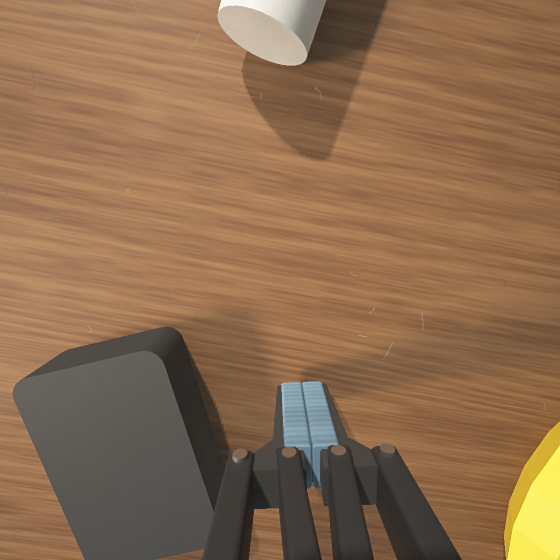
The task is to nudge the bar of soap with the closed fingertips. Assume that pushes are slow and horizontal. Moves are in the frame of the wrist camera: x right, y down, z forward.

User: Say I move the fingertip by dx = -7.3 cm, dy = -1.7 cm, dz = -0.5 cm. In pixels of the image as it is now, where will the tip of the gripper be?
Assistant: [132, 362]

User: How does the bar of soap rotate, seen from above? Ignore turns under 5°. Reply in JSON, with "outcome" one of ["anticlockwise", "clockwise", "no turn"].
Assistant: {"outcome": "anticlockwise"}

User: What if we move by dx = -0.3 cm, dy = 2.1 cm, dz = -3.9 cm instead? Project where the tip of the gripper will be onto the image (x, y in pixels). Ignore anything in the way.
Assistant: [301, 501]

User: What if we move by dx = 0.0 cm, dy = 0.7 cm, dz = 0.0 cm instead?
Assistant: [301, 415]
